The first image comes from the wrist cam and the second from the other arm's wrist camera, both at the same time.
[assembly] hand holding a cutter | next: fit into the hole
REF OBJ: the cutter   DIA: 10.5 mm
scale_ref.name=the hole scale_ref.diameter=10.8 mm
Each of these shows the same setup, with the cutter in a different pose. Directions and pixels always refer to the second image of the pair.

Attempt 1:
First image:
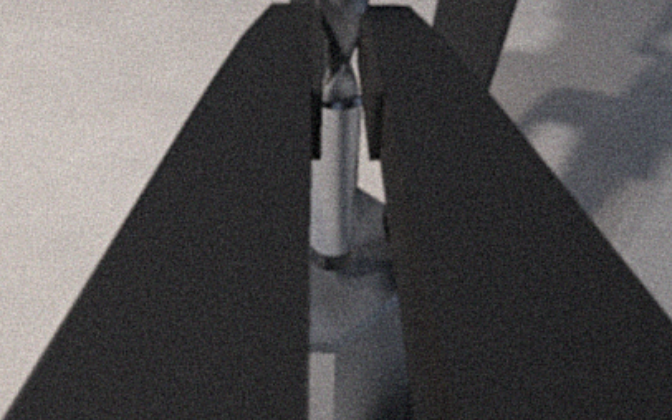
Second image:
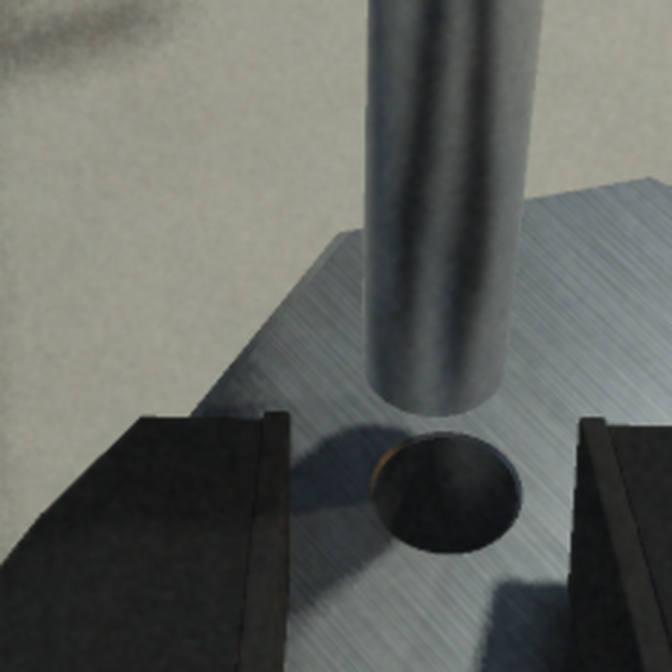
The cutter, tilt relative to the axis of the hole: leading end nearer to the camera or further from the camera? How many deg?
0 degrees
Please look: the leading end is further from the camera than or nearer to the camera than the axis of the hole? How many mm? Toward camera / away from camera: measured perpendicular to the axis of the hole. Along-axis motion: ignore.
Further, 5.0 mm
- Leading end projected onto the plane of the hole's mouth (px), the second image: [428, 438]
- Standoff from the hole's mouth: 8.1 mm

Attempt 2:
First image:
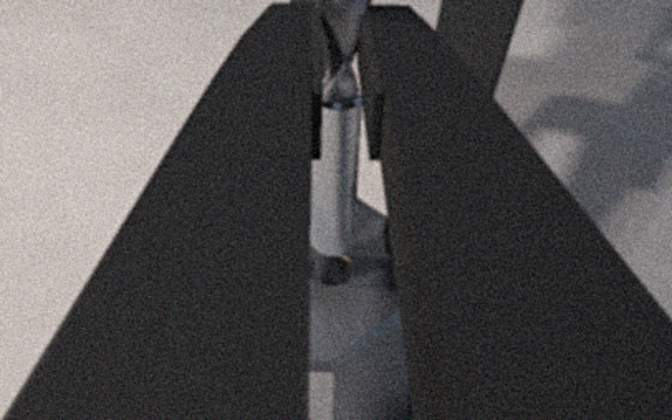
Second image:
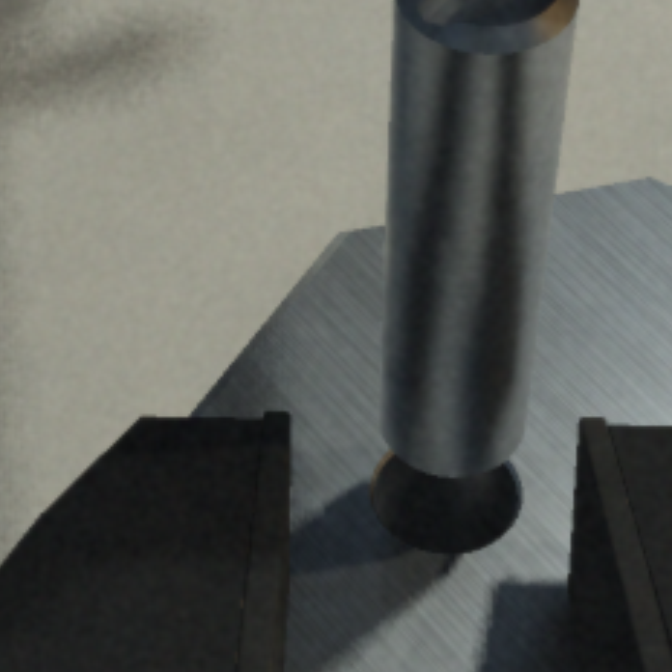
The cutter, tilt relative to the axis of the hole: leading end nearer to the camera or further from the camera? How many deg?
0 degrees
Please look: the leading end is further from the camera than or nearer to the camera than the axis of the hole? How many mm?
0.0 mm
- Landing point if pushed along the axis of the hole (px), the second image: [446, 492]
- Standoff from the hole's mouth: 7.8 mm

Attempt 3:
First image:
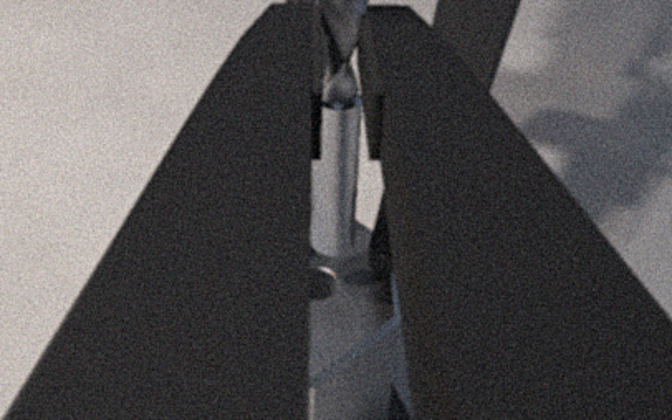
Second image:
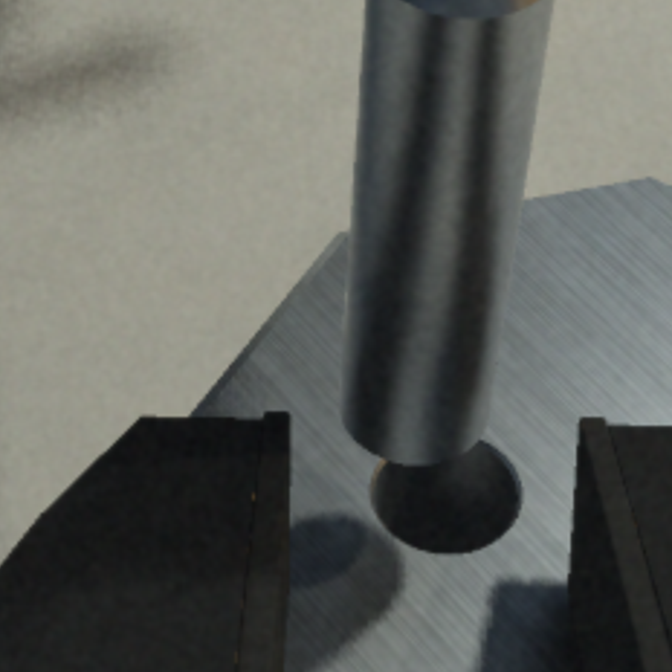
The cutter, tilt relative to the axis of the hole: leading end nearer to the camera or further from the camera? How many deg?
Nearer, 1 degree
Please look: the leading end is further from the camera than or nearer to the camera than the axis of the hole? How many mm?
Nearer, 2.1 mm
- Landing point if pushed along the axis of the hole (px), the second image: [407, 512]
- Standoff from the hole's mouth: 11.5 mm

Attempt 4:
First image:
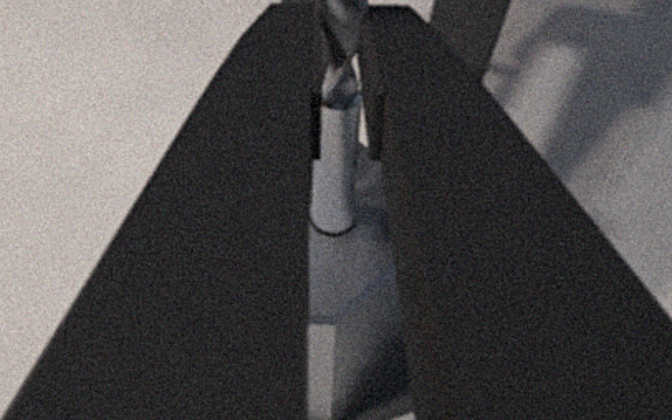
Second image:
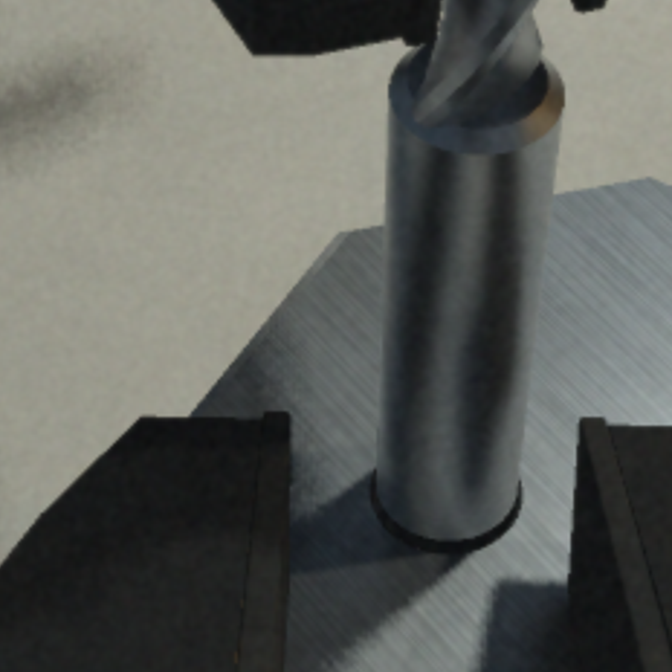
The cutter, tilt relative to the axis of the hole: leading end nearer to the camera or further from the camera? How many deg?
0 degrees
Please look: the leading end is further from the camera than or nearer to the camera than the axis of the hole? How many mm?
0.0 mm
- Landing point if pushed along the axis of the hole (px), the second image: [445, 492]
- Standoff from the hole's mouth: 0.2 mm

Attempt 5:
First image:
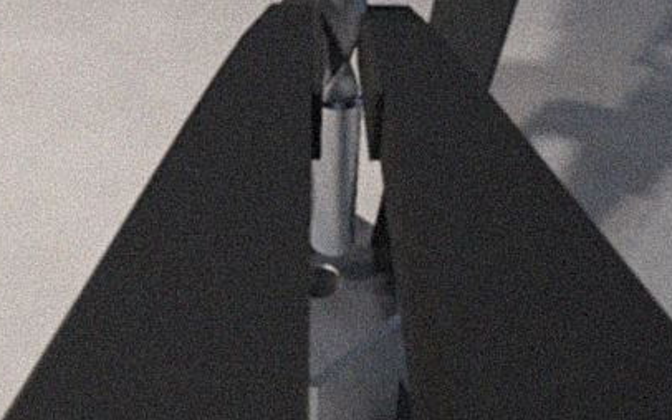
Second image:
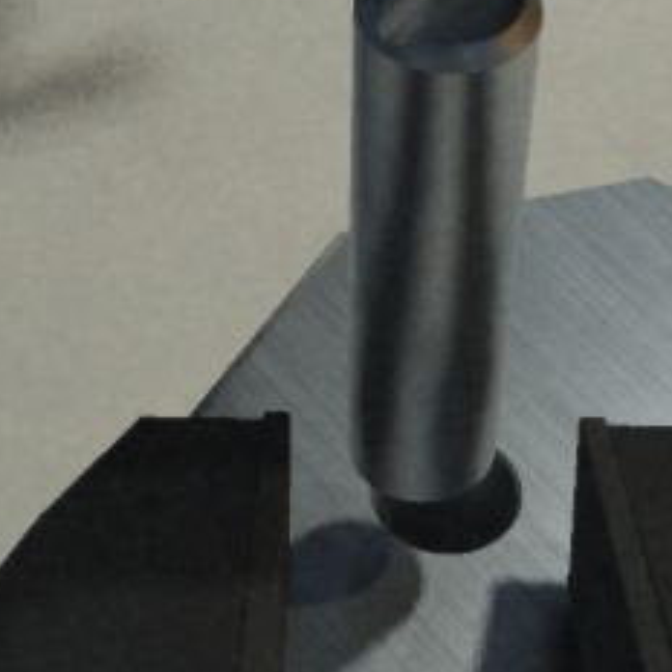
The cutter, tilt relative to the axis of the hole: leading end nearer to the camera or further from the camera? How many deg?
0 degrees
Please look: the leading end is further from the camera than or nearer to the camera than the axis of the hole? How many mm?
Nearer, 3.4 mm
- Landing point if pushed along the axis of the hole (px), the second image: [415, 527]
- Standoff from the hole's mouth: 9.3 mm

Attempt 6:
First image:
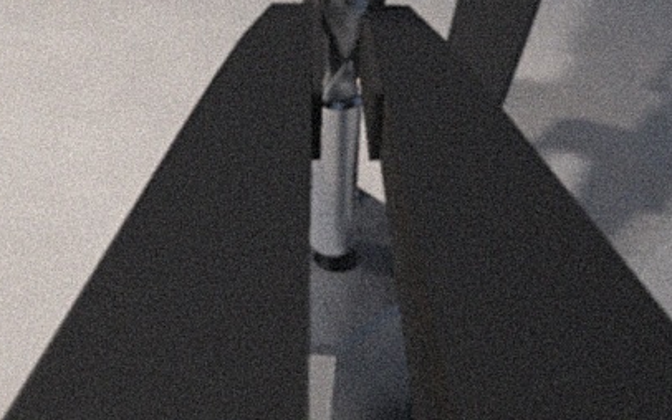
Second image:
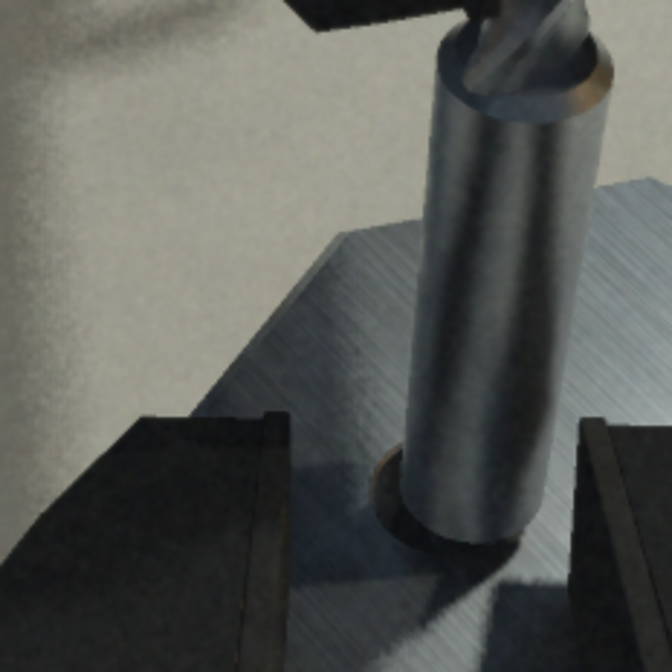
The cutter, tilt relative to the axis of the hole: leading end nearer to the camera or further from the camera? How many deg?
Nearer, 3 degrees
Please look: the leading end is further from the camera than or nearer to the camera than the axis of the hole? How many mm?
Nearer, 1.5 mm
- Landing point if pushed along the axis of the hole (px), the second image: [469, 510]
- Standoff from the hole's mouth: 1.9 mm
